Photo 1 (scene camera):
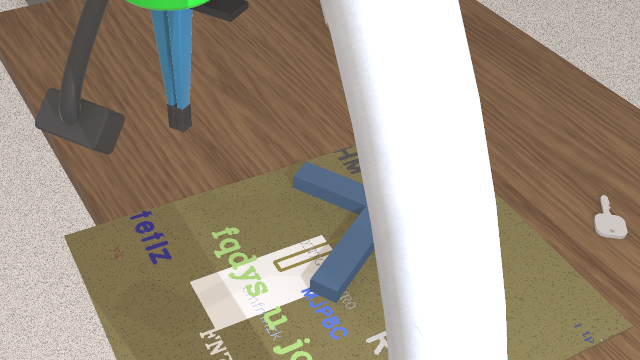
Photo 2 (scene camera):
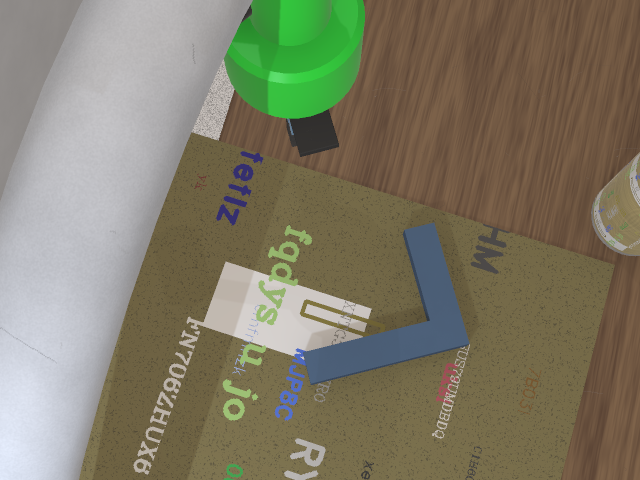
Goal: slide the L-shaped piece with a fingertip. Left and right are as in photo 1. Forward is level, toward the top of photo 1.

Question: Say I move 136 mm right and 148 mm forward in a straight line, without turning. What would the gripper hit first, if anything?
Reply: Nothing
